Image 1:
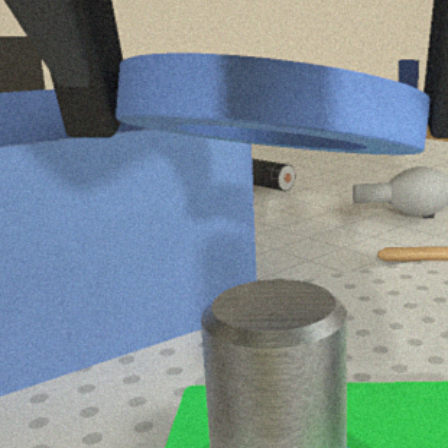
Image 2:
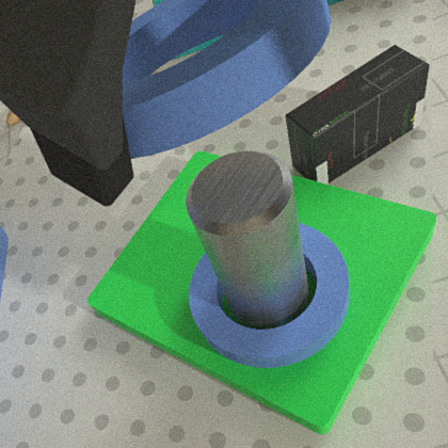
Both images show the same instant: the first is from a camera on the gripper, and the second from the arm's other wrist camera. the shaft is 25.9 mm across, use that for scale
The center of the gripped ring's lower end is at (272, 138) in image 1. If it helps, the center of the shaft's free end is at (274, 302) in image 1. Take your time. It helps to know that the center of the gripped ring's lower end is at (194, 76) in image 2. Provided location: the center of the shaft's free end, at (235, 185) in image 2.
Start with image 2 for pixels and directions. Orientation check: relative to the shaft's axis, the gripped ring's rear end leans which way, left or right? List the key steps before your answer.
Leading end at (194, 76)
10 mm back along its center line: (171, 22)
If it were straight, that would be at (178, 25)
The difference has a component of 5.7 px left
At about 5.9 px/mm, that's 5.7 / 5.9 = 1.0 mm
Its rear end leans asin(1.0 / 10) = 6° that way, so its leading end points right
Final answer: left

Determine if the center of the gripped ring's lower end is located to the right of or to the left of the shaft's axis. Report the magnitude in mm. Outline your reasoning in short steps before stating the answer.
Leading end at (194, 76), shaft at (235, 185)
Gap along the axis ≈ 28.8 mm
Pushed straight on, it lands at (227, 181)
Its miss has a component of 6.5 px left
Scale that way ≈ 4.29 px/mm
Offset = 6.5 / 4.29 = 1.5 mm
Final answer: 1.5 mm left

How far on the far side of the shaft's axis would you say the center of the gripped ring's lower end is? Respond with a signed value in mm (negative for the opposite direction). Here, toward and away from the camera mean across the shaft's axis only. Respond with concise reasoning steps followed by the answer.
Image 2: leading end at (194, 76), shaft at (235, 185)
Image 1: leading end at (272, 138), shaft at (274, 302)
Let g be the gap along the axis, d the offset away from image 2's camera, and s the offset to the right in image 2
s ≈ -1.5 mm
In image 2 it looks 21.4 mm out along the axis: 0.69 g + 0.72 d + 0.01 s = 21.4
In image 1 it looks 0.6 mm across the axis (right is positive): 0.76 d + 0.65 s = 0.6
Solving: g = 28.9 mm, d = 2.1 mm
Final answer: 2.1

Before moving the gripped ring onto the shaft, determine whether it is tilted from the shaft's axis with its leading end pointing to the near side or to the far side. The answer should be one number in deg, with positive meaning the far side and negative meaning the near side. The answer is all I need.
-15

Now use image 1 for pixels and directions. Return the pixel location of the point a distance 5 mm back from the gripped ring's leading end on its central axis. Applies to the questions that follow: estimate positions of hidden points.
(275, 108)

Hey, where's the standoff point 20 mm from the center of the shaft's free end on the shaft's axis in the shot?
(270, 193)

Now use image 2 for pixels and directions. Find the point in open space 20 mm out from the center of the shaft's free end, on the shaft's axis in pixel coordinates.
(215, 118)

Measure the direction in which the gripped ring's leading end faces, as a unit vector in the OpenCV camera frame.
[0.42, 0.63, 0.66]

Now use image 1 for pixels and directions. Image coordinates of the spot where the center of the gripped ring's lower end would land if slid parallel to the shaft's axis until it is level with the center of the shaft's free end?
(277, 296)

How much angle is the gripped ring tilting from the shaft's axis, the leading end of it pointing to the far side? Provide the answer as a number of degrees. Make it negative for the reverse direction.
-14
